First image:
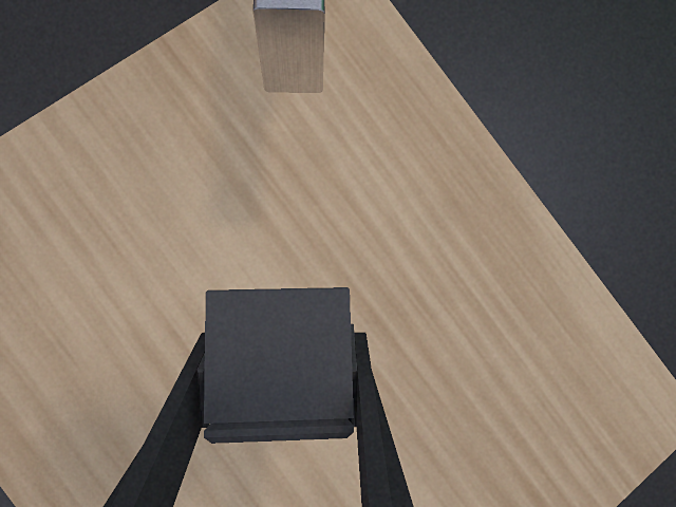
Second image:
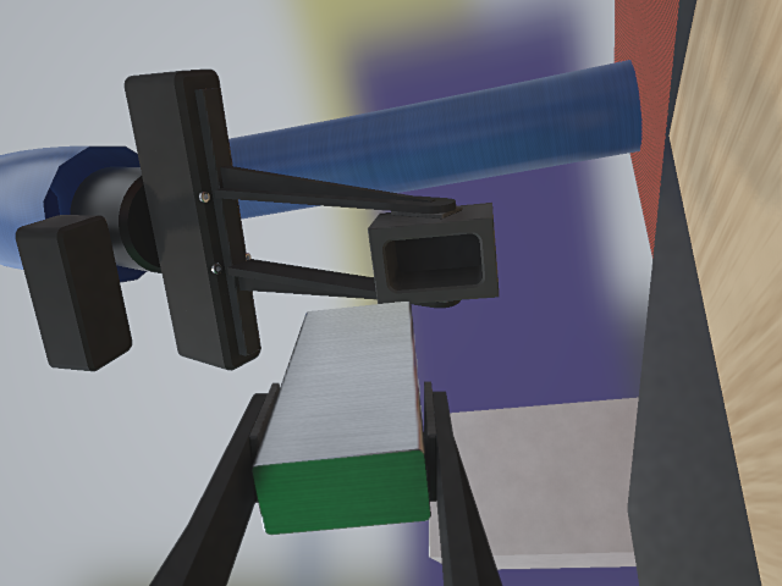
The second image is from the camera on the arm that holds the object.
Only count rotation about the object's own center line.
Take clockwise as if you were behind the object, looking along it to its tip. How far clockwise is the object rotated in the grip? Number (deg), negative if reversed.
-5

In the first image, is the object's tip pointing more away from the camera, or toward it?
toward

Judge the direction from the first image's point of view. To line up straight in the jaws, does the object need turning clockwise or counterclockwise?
counterclockwise
